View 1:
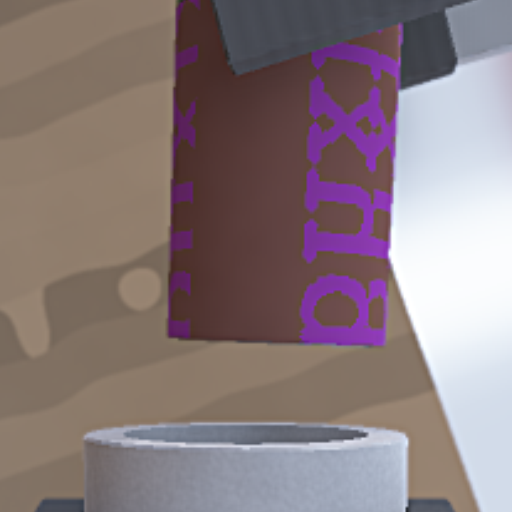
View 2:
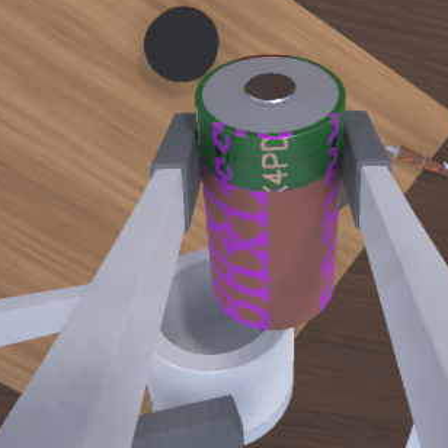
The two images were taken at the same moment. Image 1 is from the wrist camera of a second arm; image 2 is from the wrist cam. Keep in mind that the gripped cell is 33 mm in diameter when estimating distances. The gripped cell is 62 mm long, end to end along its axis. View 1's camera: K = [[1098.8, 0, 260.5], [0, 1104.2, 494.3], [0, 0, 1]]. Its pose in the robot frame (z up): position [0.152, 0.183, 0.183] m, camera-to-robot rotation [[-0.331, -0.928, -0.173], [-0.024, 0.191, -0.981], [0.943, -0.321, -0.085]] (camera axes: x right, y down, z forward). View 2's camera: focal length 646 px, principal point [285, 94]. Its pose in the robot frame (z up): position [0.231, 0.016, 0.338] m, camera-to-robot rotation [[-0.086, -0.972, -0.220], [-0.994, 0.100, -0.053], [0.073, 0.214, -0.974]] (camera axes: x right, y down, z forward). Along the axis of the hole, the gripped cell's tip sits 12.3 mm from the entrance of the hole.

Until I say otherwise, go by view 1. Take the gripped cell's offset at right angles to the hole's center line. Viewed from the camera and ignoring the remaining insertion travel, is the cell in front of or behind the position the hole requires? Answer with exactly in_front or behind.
behind

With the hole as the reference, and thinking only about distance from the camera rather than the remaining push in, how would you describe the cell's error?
Further from the camera than the target

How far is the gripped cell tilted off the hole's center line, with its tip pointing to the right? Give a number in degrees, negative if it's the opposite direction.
-2

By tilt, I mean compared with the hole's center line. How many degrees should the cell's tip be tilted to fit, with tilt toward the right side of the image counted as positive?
2°

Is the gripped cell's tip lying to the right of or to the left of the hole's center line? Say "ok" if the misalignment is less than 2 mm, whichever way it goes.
Right

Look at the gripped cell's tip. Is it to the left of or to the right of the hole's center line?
Right
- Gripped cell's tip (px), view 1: [275, 343]
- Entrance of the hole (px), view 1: [245, 433]
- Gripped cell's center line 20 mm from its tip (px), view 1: [281, 207]
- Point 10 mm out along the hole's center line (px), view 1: [245, 360]
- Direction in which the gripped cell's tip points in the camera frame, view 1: [-0.04, 0.99, 0.14]
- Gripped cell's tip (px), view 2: [273, 278]
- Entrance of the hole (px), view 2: [215, 302]
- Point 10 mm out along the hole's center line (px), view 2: [213, 278]
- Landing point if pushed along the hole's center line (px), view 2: [273, 309]
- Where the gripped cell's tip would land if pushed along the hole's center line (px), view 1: [275, 425]
